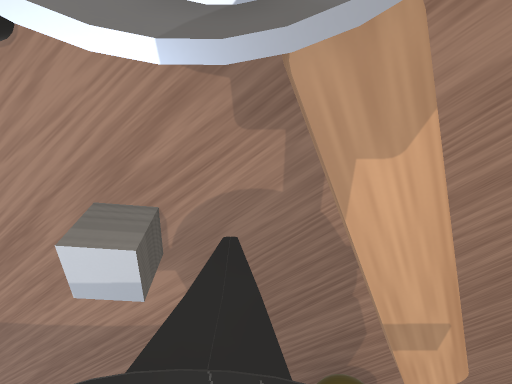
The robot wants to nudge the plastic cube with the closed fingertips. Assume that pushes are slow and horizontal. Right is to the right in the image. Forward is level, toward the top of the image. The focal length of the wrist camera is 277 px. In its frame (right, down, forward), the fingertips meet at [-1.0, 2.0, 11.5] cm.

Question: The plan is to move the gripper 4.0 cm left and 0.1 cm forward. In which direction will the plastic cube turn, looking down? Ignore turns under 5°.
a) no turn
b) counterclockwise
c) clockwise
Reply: b

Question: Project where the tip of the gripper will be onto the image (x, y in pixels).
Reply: [132, 237]
